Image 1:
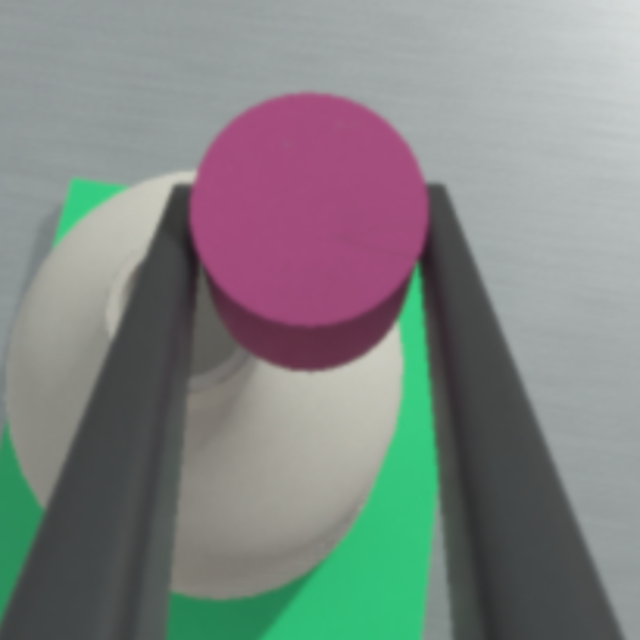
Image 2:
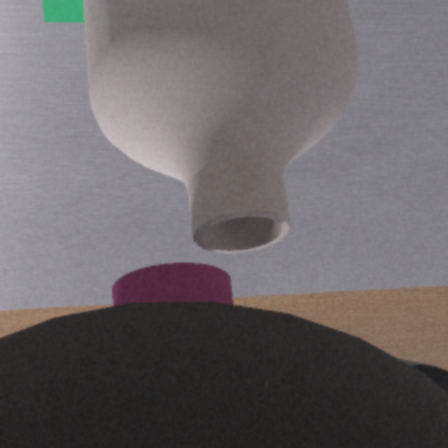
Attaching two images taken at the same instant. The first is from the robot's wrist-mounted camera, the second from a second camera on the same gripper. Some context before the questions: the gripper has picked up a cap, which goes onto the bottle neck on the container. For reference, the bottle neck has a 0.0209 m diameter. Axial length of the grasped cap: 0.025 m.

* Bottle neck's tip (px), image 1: [184, 308]
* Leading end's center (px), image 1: [309, 265]
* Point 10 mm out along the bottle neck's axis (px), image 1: [177, 288]
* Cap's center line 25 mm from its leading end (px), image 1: [309, 204]
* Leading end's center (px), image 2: [171, 284]
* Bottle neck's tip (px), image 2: [242, 234]
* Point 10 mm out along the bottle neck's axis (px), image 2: [247, 278]
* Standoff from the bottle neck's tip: 8.4 mm
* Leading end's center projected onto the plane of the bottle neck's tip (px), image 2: [168, 248]
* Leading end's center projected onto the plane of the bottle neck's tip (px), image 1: [309, 282]
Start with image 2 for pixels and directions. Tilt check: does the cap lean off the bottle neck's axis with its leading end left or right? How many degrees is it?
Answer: 0 deg
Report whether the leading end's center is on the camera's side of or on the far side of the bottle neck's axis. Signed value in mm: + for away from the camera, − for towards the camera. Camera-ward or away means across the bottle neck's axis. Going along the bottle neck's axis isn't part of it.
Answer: 2.7
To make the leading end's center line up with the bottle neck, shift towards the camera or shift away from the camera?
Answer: Towards
